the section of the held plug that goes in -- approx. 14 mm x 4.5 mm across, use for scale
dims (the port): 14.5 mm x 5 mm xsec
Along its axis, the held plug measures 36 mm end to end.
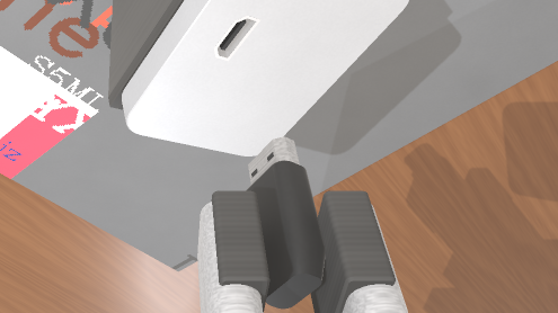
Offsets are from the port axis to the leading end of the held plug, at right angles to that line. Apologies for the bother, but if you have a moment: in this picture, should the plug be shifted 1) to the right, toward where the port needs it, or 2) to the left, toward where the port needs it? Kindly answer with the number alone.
1
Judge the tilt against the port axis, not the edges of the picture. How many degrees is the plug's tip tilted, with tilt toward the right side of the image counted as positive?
7.3°
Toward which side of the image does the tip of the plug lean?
Right
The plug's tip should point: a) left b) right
a
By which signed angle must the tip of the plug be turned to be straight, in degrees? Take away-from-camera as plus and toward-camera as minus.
-9.6°
